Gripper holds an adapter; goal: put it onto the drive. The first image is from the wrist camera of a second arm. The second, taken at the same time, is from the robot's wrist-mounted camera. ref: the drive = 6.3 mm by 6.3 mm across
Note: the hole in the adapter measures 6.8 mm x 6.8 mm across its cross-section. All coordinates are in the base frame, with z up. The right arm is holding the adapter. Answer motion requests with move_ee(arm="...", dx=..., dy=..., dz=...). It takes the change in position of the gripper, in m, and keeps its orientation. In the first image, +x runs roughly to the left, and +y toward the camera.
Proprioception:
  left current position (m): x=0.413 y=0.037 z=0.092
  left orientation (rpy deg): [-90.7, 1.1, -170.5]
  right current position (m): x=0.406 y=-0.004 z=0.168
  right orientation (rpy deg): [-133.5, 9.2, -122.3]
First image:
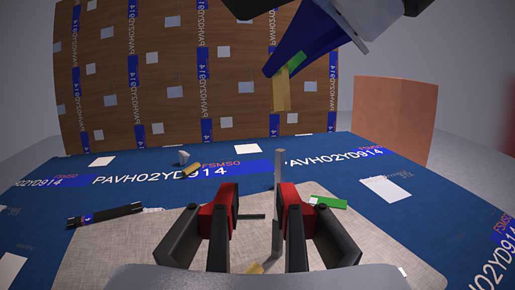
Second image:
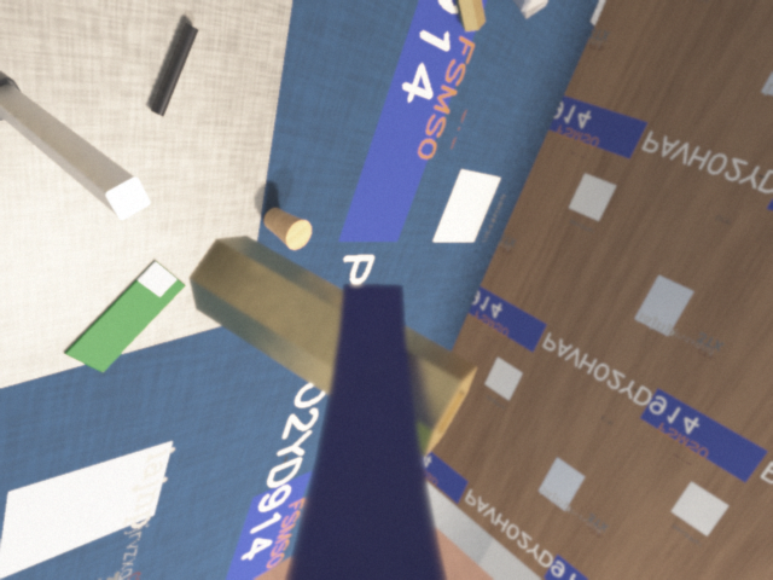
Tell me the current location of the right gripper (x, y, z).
x=0.406 y=-0.004 z=0.168
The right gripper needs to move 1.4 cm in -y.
move_ee(arm="right", dx=0.000, dy=-0.014, dz=0.000)
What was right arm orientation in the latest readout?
[-133.5, 9.2, -122.3]
